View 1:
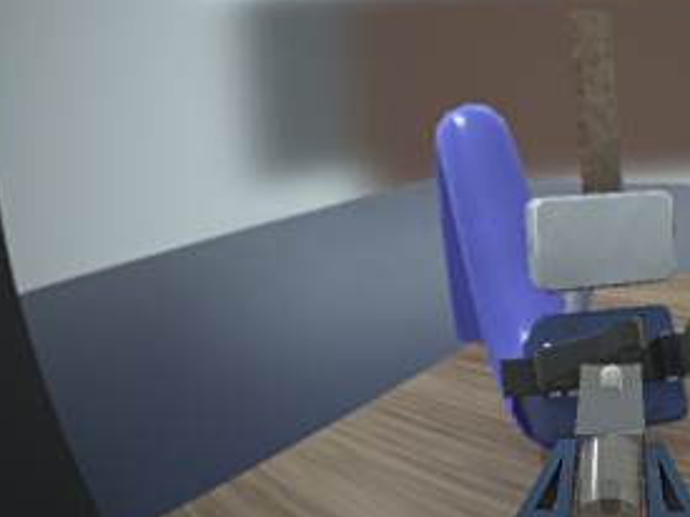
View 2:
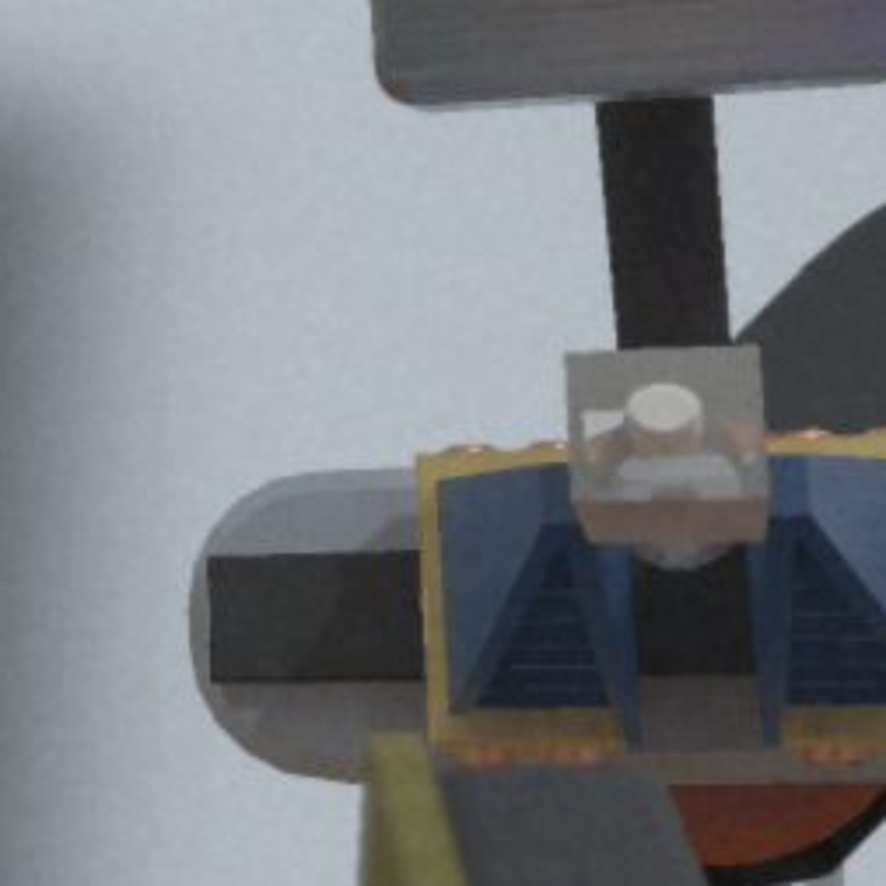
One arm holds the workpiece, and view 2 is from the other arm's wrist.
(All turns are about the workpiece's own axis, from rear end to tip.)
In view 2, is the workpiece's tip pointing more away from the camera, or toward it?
toward

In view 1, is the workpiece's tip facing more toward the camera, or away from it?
away
